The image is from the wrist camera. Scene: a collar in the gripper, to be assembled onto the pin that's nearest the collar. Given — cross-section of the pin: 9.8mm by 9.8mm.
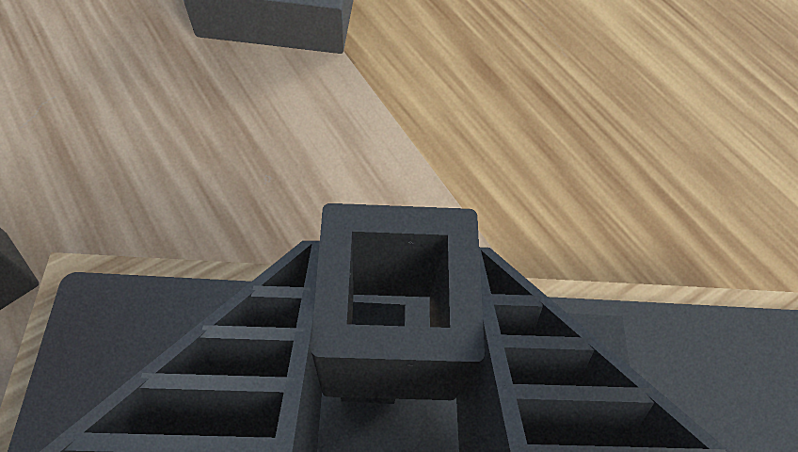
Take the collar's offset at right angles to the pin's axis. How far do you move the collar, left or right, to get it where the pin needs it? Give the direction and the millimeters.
3 mm left
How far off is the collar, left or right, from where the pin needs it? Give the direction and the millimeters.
3 mm right
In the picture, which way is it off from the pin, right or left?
right
